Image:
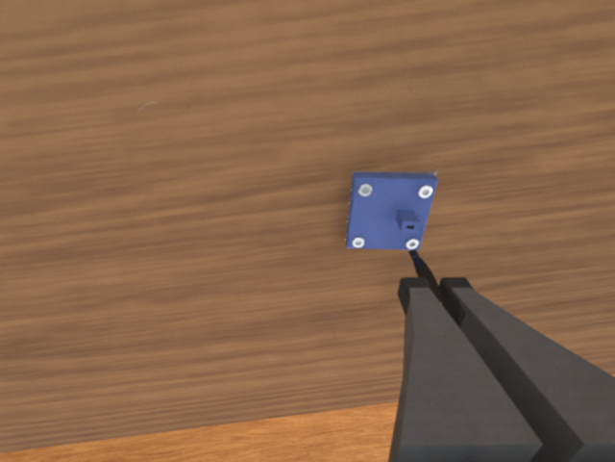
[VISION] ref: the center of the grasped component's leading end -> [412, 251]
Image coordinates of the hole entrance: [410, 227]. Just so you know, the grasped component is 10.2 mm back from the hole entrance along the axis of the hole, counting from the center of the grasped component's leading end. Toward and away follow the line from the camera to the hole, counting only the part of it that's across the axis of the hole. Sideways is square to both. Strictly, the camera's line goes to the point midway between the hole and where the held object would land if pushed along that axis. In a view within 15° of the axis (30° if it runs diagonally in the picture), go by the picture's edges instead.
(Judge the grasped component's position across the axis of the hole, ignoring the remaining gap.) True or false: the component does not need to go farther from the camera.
True

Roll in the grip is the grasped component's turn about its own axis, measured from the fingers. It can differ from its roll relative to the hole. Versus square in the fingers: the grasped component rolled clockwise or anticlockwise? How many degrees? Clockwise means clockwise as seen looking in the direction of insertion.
Hard to tell from this view: probably between 4° anticlockwise and 42° anticlockwise. A closer look or another angle would help.

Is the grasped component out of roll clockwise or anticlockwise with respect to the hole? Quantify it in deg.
Can't tell exactly from this view: somewhere between 13° anticlockwise and 51° anticlockwise. A closer look or another angle would help.

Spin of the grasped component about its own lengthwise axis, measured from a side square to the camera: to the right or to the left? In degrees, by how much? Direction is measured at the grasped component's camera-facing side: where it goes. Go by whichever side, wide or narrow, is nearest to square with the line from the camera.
Hard to tell from this view: probably between 14° left and 24° right. A closer look or another angle would help.

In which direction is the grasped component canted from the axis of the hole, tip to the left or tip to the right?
left

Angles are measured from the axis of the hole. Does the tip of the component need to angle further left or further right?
Further right

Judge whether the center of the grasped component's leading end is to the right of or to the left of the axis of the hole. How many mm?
left, 3.9 mm

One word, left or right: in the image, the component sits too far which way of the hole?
left
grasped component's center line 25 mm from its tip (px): [431, 288]
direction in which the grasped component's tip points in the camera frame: [-0.01, -0.52, 0.85]
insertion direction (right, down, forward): [0.02, -0.55, 0.84]
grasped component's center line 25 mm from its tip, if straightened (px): [429, 289]
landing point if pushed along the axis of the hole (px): [406, 238]
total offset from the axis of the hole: 6.4 mm
